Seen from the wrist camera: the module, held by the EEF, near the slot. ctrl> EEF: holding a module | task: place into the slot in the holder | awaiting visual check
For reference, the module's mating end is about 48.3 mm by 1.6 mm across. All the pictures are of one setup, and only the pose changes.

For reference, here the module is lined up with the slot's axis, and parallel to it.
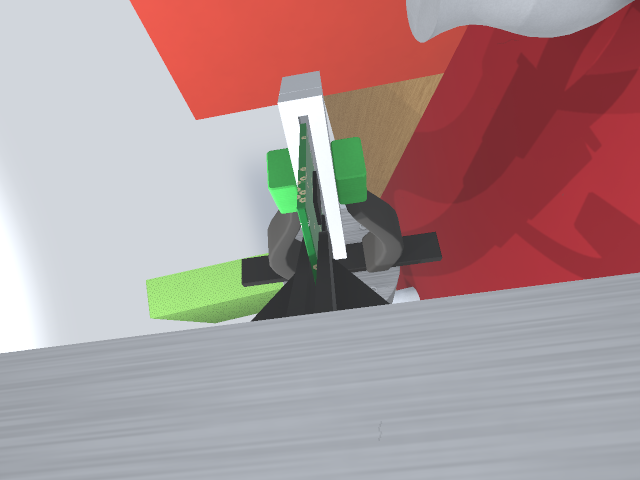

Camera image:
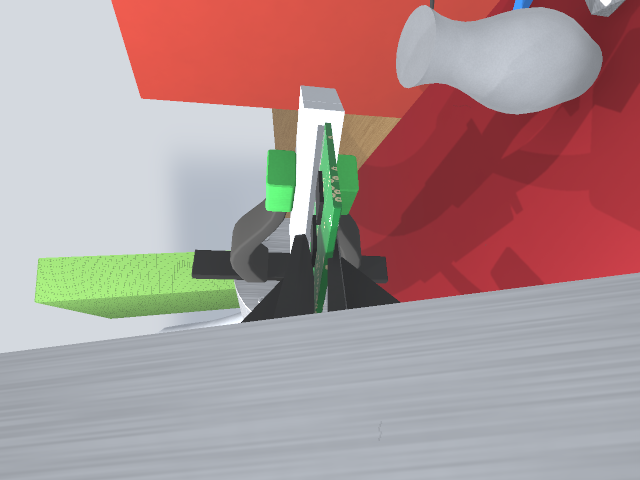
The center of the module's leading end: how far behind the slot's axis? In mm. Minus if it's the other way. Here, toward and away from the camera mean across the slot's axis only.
-5.0

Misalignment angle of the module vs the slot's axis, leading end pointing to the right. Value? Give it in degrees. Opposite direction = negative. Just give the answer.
3
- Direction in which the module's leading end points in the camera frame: [-0.03, -0.63, 0.77]

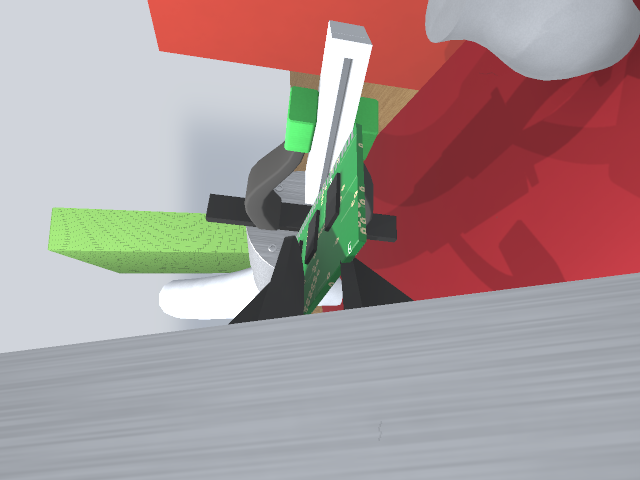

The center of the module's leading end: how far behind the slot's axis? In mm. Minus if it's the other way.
5.4

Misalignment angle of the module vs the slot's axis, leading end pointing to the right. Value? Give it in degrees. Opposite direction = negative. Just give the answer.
5
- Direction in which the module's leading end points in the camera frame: [0.06, -0.74, 0.67]

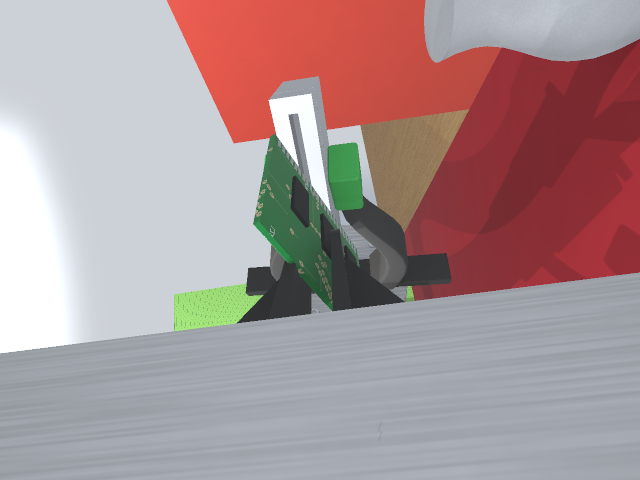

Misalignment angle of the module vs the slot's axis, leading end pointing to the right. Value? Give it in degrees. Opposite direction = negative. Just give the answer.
-7
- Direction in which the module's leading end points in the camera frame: [-0.03, -0.63, 0.77]

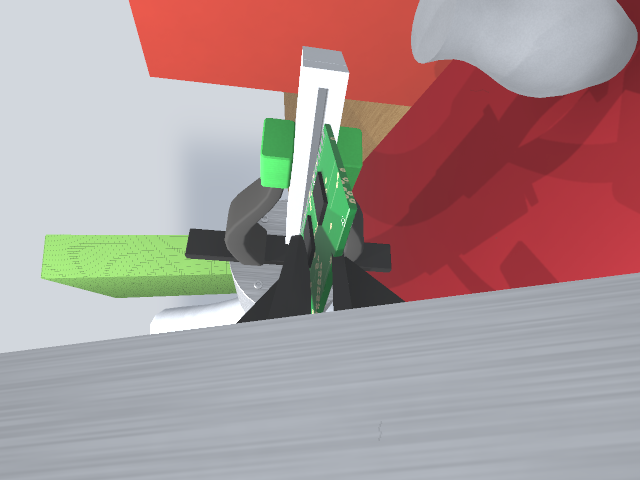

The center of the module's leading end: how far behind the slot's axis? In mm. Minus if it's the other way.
6.8

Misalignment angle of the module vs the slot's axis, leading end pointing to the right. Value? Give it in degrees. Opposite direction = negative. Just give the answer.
-4
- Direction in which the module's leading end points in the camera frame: [-0.10, -0.63, 0.77]

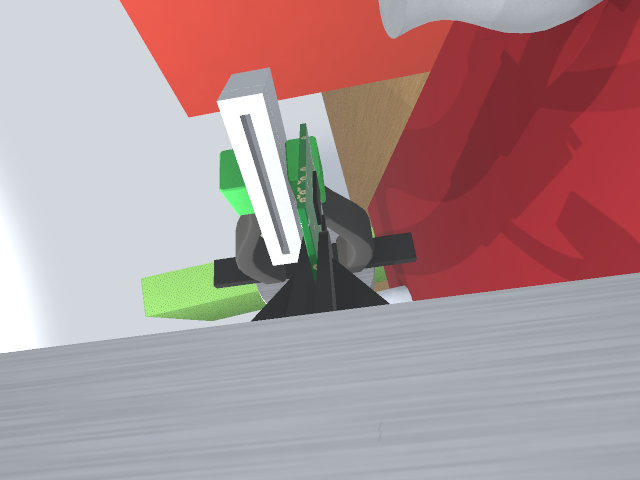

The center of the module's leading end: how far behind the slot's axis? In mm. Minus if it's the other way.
0.4

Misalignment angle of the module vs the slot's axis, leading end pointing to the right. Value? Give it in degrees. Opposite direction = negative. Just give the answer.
0
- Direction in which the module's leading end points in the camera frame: [-0.03, -0.63, 0.77]
